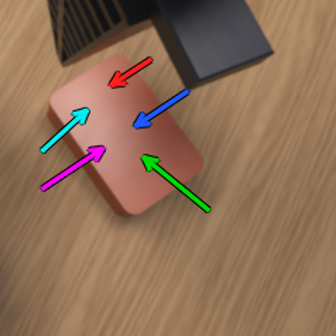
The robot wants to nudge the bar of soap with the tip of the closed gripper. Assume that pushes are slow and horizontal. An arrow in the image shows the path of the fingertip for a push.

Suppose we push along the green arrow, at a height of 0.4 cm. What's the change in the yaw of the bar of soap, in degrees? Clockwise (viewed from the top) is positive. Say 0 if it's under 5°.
0
